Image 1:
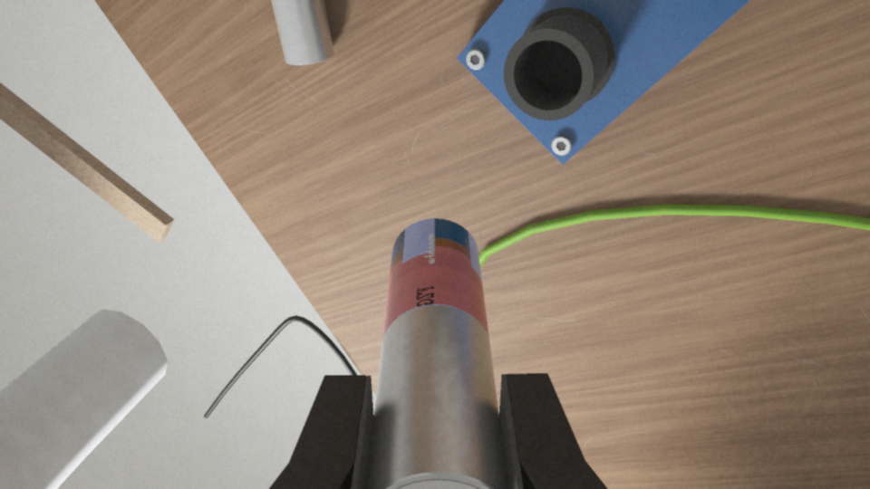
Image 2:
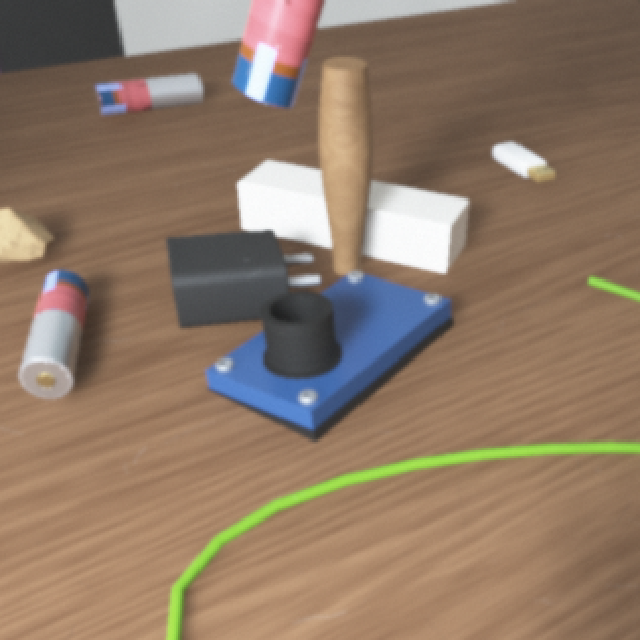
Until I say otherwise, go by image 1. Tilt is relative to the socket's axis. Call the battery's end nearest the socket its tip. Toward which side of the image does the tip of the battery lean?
Left
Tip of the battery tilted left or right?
Left
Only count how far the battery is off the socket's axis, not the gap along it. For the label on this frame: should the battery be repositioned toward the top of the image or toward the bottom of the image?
Top
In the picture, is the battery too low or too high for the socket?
It's too low in the picture.
